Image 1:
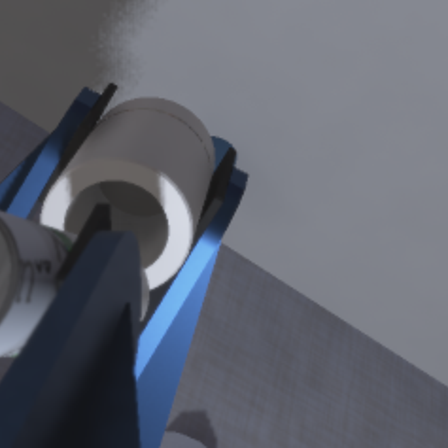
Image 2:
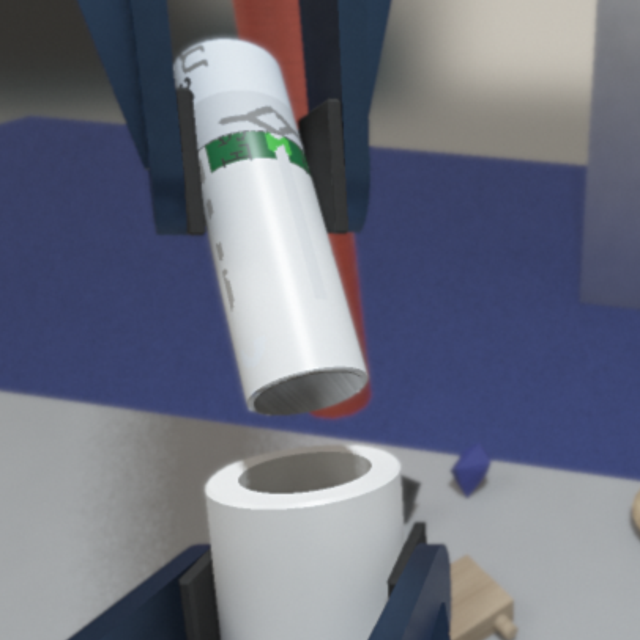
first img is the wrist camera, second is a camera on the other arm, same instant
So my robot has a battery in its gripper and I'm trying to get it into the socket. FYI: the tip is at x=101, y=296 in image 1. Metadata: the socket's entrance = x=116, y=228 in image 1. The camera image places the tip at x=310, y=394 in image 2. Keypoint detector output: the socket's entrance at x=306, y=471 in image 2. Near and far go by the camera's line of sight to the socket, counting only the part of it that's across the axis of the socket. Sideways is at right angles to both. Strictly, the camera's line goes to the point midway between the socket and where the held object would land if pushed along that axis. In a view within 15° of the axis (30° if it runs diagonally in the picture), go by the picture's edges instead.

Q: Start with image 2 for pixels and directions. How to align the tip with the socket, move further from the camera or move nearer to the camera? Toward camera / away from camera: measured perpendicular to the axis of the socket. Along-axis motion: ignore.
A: Further
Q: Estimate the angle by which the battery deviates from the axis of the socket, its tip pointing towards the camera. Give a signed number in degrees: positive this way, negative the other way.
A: 33
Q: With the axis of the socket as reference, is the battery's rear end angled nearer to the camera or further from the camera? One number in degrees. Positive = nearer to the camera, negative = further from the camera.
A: -33
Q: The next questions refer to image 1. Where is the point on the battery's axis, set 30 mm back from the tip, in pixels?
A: x=23, y=287
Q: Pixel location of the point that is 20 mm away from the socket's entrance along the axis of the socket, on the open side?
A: x=81, y=299
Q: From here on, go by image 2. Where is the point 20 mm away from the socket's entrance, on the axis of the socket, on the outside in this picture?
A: x=295, y=319
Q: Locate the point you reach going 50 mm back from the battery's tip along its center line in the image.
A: x=227, y=75
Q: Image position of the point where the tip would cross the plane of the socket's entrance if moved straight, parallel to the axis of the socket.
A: x=316, y=482
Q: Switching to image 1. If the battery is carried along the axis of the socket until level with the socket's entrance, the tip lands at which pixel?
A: x=119, y=257
